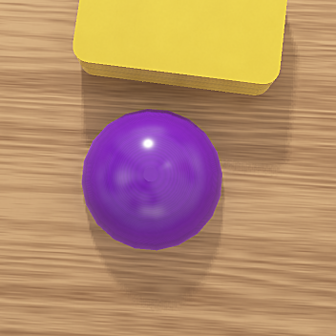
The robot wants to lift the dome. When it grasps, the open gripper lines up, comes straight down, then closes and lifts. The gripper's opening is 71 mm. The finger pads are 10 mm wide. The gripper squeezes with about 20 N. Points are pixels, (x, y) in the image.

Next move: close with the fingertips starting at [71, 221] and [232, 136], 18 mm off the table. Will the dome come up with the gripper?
No.
